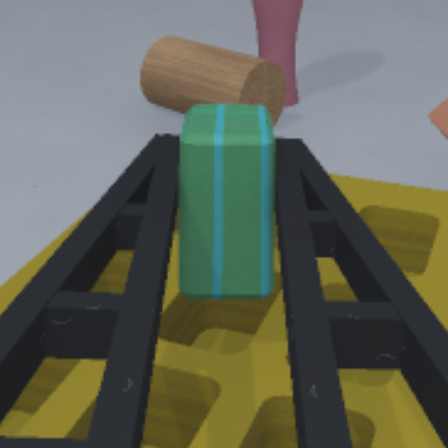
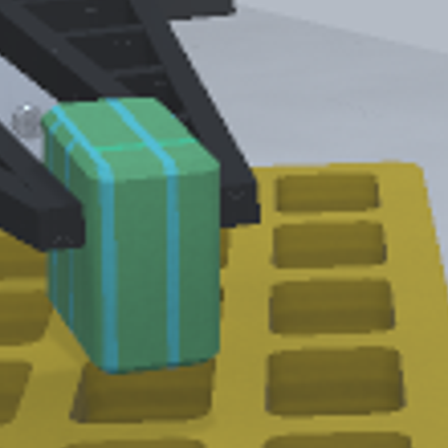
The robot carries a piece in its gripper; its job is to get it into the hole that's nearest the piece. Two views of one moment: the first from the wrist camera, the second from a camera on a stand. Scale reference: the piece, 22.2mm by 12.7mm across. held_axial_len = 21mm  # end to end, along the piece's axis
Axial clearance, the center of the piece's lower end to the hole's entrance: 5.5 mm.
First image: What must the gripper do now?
Swing the piece's tail end 7° to the near side, pivoting on its lower end. Twist it 19° clockwise, as seen from its tail end. Shift the piece 0.6 mm left and 1.6 mm to the far side. Then guide it straight in.

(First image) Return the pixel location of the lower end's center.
(226, 270)

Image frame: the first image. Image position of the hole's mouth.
(222, 302)

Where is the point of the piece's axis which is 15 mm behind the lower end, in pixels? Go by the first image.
(227, 160)

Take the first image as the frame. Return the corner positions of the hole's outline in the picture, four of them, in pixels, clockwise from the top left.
(206, 257), (290, 273), (241, 357), (144, 336)

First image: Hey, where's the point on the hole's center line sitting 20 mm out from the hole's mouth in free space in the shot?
(223, 164)

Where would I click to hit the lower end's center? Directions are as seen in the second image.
(131, 331)

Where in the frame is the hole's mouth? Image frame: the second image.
(144, 387)

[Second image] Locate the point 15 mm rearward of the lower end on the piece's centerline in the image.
(129, 188)

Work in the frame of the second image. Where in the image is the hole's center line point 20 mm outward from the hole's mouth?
(133, 190)

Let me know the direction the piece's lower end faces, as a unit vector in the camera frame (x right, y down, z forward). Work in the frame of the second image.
[-0.01, 0.91, 0.42]

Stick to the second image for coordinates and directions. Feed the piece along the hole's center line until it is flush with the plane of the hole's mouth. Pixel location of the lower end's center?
(134, 383)

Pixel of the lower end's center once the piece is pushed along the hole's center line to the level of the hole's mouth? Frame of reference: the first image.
(226, 308)

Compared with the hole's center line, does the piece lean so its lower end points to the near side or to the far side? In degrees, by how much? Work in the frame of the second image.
Far side, 7°

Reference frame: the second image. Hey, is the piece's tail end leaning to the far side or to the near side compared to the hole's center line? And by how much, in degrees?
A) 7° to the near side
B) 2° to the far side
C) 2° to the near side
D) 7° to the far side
A
